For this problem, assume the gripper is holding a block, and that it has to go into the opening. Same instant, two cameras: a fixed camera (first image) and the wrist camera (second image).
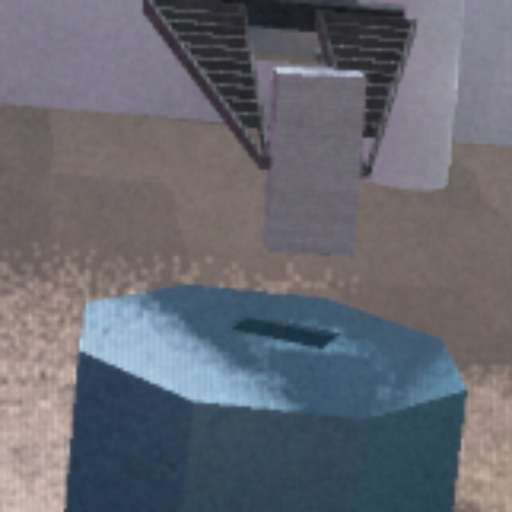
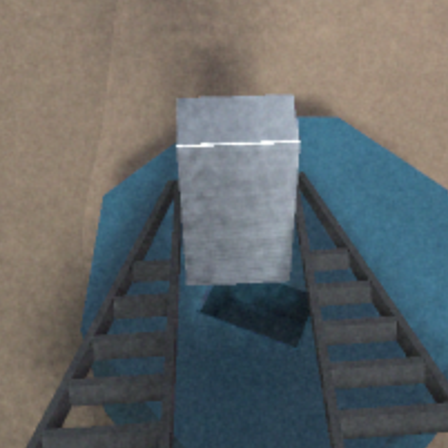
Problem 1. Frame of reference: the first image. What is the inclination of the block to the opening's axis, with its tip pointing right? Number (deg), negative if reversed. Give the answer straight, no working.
2
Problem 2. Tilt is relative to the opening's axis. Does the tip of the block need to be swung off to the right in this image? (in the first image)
No.
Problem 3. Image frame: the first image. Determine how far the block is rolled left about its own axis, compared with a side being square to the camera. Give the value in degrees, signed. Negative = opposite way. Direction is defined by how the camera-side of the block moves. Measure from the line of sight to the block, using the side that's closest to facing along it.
-9
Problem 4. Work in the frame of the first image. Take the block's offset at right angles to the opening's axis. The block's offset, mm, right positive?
5 mm
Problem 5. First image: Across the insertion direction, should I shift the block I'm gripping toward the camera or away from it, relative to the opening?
I should shift it toward the camera.
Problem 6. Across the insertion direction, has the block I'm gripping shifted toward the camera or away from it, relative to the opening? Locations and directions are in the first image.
It has shifted away from the camera.
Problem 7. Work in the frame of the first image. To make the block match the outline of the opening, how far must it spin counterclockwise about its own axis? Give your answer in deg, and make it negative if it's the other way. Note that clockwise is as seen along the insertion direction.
-26
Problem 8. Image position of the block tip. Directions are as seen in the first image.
[307, 249]
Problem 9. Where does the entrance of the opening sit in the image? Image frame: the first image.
[282, 330]
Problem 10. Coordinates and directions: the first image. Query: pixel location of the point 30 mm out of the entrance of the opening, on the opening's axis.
[293, 229]
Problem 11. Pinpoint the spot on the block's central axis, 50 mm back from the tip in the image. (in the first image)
[319, 78]
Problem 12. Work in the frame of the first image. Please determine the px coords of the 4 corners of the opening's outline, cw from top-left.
[229, 327], [247, 314], [336, 333], [320, 347]
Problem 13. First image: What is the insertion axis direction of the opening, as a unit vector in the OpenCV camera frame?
[-0.09, 0.99, 0.12]
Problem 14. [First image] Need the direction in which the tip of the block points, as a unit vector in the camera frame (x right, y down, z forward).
[-0.05, 0.99, 0.11]
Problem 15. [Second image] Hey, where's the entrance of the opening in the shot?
[258, 301]
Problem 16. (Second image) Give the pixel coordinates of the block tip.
[237, 259]
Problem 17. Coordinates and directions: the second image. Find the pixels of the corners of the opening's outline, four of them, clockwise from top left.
[224, 261], [316, 293], [296, 345], [200, 309]
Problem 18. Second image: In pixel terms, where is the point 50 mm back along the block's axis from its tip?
[237, 124]
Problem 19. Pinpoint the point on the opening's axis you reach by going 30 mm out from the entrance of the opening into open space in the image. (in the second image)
[256, 235]
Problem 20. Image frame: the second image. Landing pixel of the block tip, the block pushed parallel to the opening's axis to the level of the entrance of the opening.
[240, 311]
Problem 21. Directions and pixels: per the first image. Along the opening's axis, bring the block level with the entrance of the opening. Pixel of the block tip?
[299, 329]
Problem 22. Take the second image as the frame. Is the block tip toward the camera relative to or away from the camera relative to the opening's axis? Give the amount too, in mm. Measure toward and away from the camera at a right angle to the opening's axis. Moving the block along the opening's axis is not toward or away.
Toward, 3 mm
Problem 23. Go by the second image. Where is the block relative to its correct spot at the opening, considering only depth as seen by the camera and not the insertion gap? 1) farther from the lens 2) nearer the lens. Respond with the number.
2
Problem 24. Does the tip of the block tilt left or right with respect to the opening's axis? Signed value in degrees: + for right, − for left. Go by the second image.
-2
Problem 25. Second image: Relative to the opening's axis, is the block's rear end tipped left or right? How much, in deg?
Right, 2°
